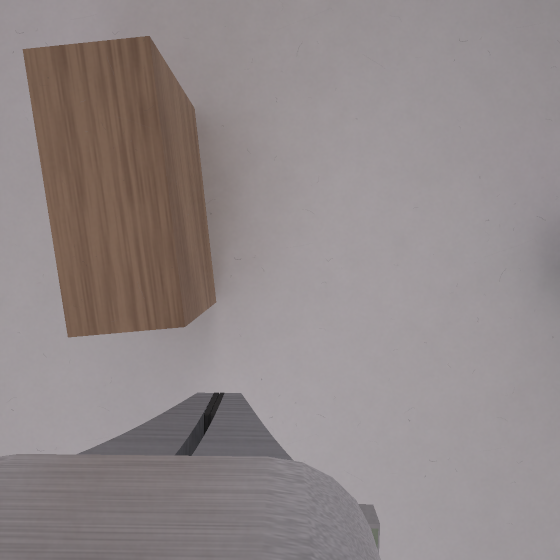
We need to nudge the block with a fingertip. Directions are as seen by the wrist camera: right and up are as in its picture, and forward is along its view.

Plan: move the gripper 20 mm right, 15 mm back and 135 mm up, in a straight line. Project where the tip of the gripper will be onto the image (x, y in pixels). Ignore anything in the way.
[268, 56]

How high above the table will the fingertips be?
48 mm

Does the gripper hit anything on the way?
No
